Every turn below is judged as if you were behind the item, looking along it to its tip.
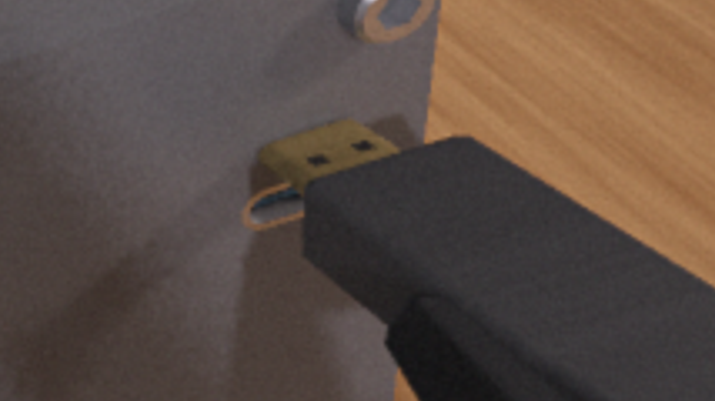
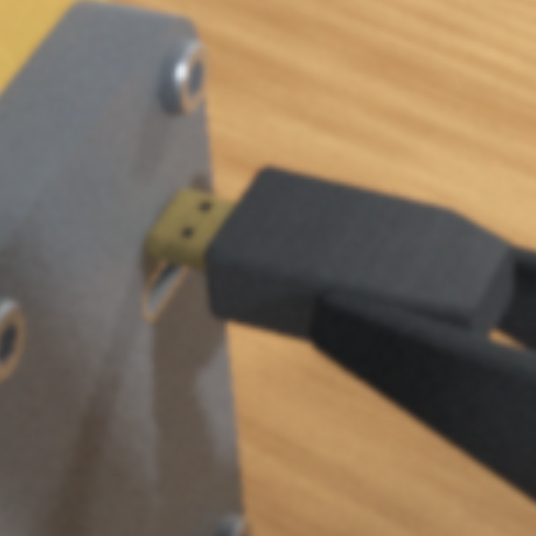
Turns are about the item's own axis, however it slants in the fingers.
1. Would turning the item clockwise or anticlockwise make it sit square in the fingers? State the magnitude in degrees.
clockwise, 18°
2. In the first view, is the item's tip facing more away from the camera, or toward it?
away
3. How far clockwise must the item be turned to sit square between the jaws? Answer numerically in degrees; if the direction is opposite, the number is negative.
+18
